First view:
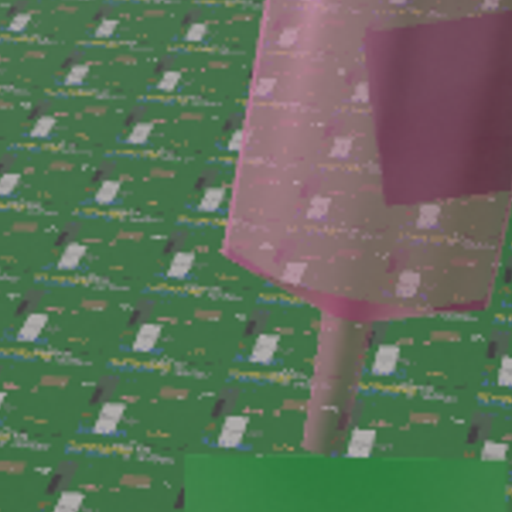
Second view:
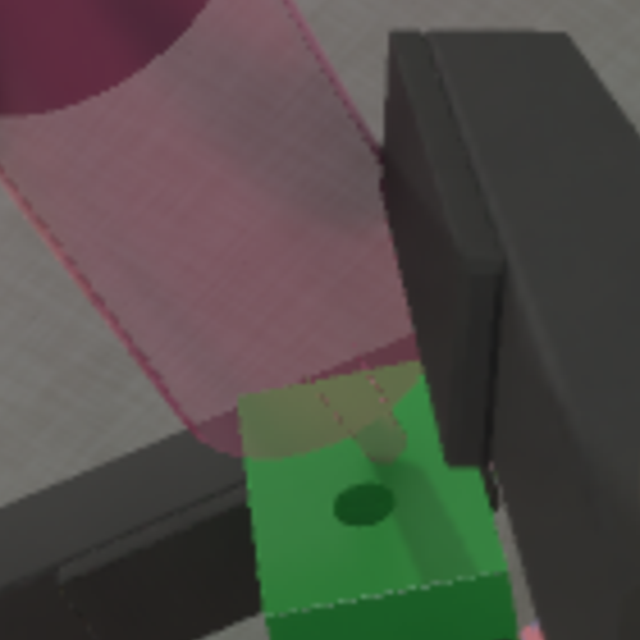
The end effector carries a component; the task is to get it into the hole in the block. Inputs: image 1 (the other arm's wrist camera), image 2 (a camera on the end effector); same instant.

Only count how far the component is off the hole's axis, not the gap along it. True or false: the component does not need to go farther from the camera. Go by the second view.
True
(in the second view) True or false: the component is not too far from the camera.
False
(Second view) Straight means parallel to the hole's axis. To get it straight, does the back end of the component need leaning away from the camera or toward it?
Away from the camera
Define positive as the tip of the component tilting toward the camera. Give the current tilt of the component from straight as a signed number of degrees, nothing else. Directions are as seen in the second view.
-10.9
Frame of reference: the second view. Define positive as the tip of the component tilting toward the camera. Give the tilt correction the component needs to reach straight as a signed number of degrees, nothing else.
10.9
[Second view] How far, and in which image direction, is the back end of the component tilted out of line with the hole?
15.6° to the left
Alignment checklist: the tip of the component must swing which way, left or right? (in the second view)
left
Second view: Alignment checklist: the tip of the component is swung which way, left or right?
right
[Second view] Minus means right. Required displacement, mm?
2.3 mm
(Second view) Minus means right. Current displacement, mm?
-2.3 mm
